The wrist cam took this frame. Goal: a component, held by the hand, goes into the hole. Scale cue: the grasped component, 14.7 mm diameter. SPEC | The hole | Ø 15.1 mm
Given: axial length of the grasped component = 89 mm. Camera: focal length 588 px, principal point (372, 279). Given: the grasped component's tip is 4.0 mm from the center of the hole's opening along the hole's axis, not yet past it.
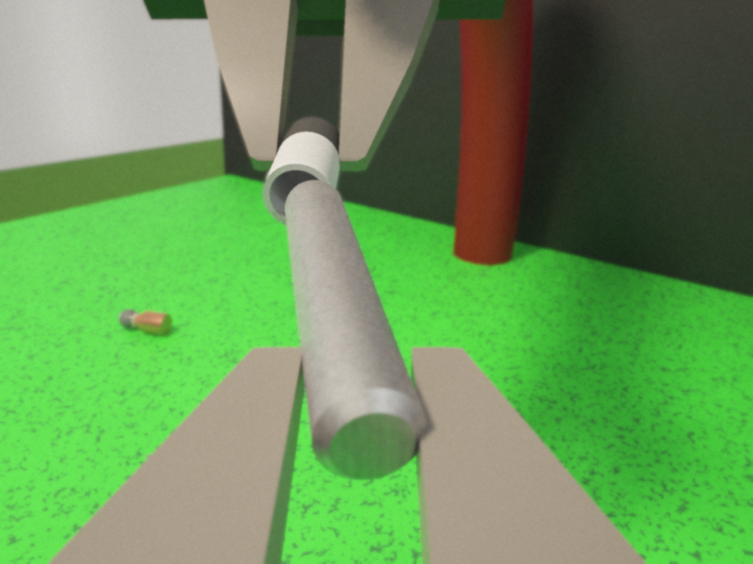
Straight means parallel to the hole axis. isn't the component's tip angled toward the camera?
no

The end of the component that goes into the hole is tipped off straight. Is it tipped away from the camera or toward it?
away

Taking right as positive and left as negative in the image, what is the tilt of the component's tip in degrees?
-8.7°

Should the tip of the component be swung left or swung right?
It should be swung right.
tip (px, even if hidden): (313, 205)
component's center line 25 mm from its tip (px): (322, 243)
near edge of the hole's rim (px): (305, 171)
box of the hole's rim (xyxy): [269, 170, 326, 222]
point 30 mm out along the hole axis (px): (280, 255)
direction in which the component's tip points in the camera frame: [-0.17, -0.44, 0.88]
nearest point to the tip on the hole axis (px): (296, 203)
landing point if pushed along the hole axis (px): (315, 199)
